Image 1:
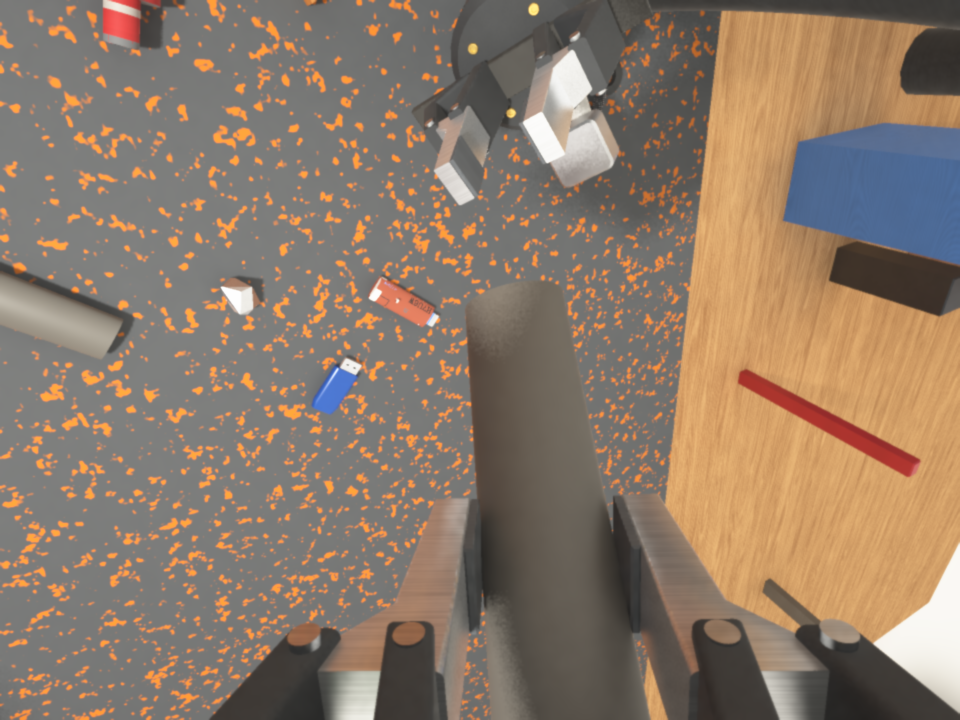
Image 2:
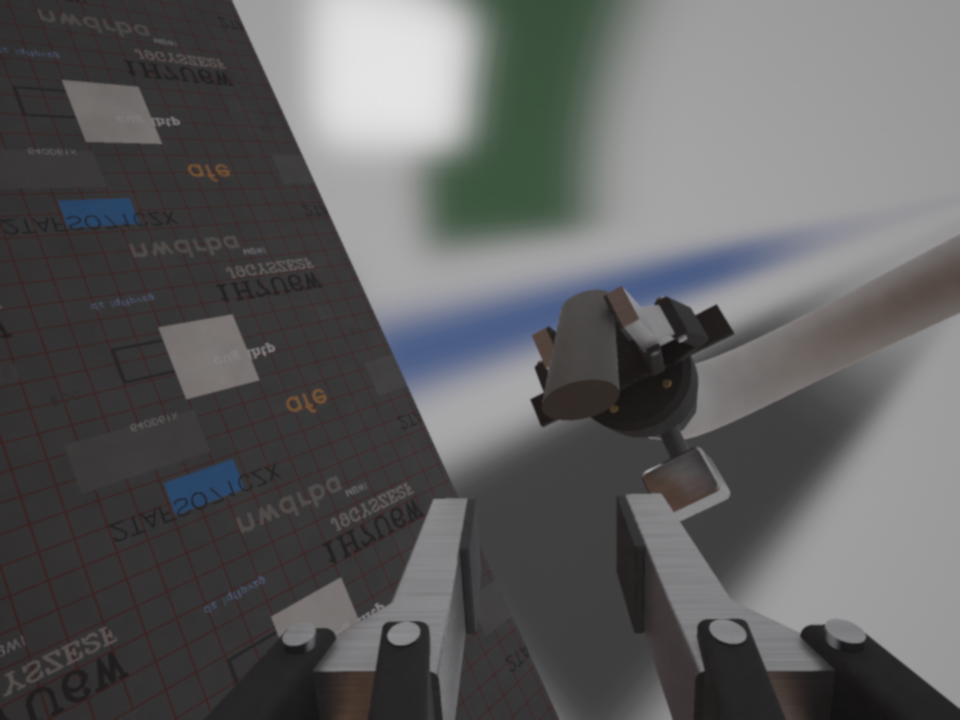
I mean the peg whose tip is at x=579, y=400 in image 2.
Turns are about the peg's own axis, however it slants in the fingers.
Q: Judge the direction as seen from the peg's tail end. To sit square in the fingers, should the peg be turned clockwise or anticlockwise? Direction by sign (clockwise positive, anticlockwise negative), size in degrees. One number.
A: 11

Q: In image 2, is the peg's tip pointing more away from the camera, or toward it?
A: Toward

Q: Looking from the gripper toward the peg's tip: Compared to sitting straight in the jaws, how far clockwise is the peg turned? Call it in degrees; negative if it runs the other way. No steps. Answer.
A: -11
